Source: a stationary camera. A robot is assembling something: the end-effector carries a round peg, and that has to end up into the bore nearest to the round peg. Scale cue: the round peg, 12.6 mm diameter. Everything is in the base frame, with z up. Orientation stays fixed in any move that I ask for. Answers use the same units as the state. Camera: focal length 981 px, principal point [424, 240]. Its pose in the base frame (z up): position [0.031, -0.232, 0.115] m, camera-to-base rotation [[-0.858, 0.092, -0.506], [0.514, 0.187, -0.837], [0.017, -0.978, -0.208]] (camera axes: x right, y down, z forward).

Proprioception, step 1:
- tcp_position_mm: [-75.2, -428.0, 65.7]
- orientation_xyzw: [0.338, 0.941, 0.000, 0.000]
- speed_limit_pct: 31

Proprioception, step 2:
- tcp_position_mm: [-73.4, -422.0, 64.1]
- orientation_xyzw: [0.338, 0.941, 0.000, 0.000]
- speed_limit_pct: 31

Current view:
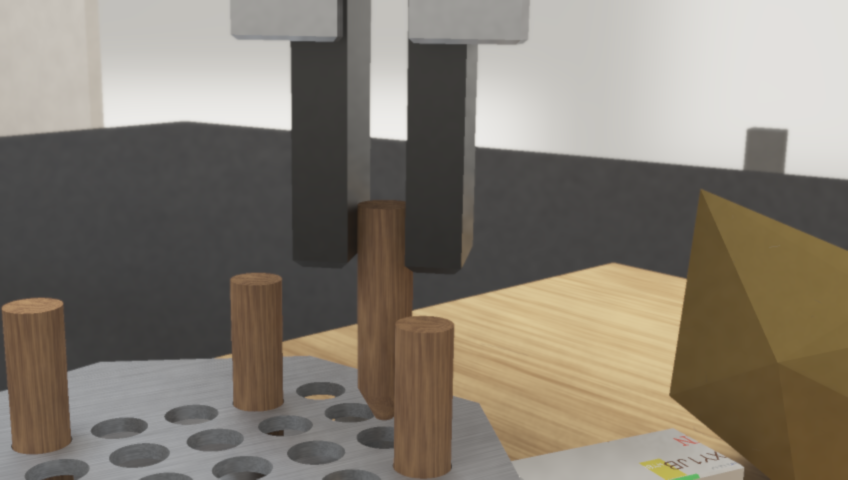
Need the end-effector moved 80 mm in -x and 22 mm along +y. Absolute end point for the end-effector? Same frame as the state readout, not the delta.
[-153.4, -400.0, 64.1]

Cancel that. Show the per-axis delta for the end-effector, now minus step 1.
[1.8, 6.0, -1.6]

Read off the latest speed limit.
31%

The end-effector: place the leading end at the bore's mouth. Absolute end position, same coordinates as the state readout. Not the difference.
[-73.4, -421.9, 59.0]
